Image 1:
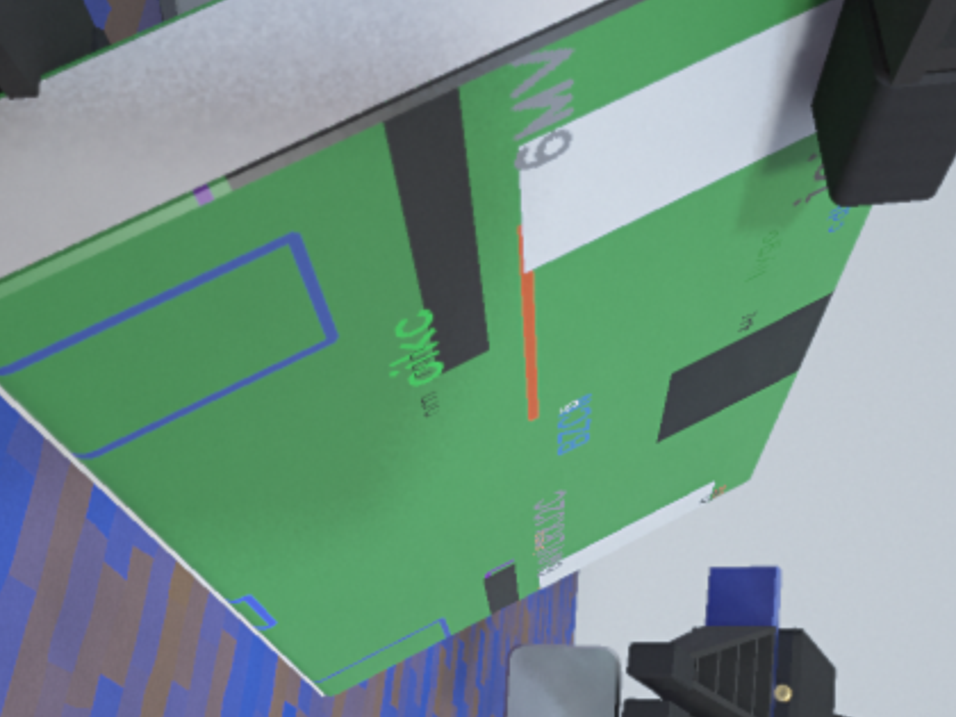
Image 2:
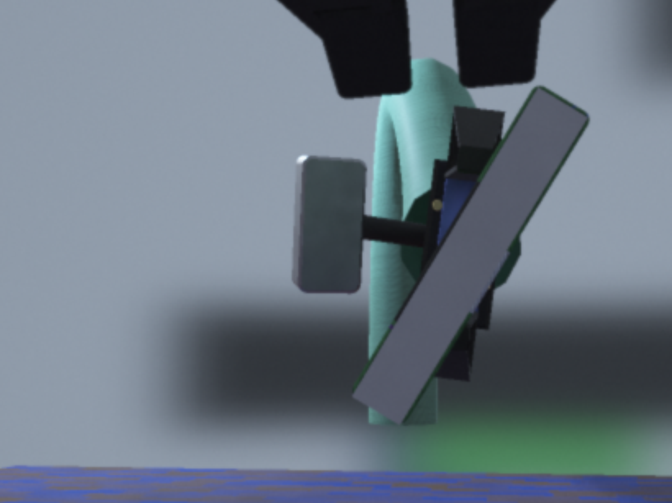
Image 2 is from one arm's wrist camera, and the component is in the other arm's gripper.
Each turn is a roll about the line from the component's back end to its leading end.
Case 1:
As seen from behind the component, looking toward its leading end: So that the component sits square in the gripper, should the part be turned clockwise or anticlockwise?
Clockwise
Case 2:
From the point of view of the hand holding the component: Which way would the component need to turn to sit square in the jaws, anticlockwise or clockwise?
Clockwise
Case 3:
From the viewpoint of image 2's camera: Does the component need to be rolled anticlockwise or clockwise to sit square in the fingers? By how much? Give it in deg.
24° anticlockwise
